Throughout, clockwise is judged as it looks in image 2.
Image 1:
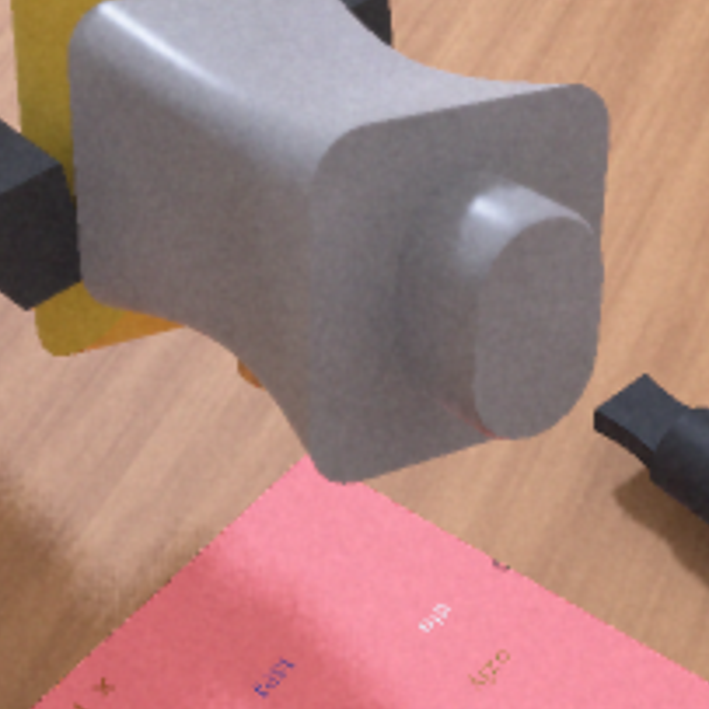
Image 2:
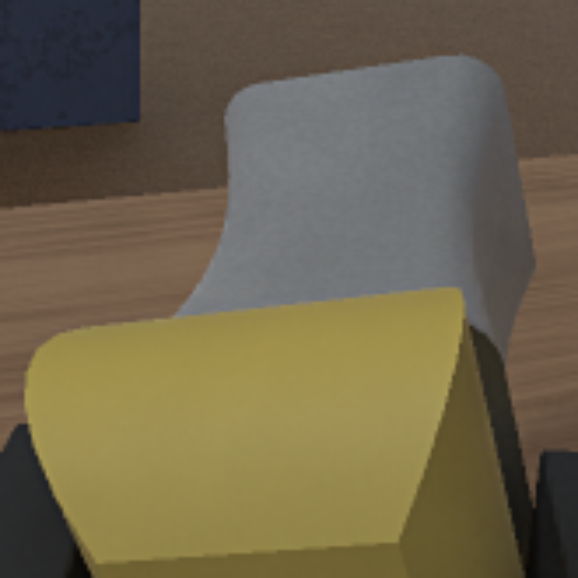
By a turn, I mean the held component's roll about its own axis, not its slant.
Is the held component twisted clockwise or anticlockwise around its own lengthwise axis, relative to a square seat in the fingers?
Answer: Anticlockwise
